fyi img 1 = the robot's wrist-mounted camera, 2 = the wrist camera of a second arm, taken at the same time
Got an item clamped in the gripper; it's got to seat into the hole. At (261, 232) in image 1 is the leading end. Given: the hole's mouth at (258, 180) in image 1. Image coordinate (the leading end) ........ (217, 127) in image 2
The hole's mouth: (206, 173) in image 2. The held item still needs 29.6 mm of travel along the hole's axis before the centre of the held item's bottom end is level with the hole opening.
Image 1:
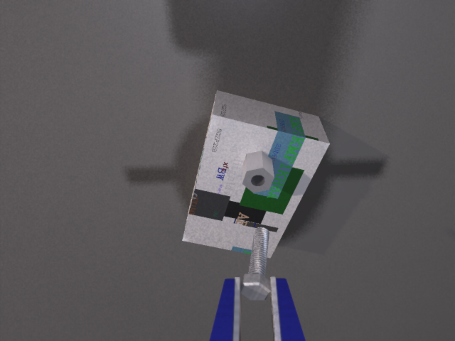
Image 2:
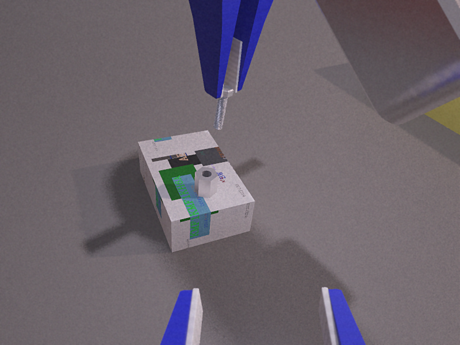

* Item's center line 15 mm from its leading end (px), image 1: (255, 280)
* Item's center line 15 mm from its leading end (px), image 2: (223, 94)
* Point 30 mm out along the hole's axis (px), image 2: (209, 120)
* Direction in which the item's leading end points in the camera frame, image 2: [-0.17, 0.81, 0.56]
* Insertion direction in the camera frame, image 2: [-0.08, 0.77, 0.63]
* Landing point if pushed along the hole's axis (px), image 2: (213, 180)
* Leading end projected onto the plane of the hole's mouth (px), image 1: (258, 167)

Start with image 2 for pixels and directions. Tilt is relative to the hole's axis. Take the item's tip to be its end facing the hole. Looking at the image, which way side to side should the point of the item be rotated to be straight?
Right

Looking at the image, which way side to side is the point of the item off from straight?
Left

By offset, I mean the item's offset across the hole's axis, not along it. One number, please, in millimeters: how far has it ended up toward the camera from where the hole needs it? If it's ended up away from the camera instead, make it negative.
+4.2 mm

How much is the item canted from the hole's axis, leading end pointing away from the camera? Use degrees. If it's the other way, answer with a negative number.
-5

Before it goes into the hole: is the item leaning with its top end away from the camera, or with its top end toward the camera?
away
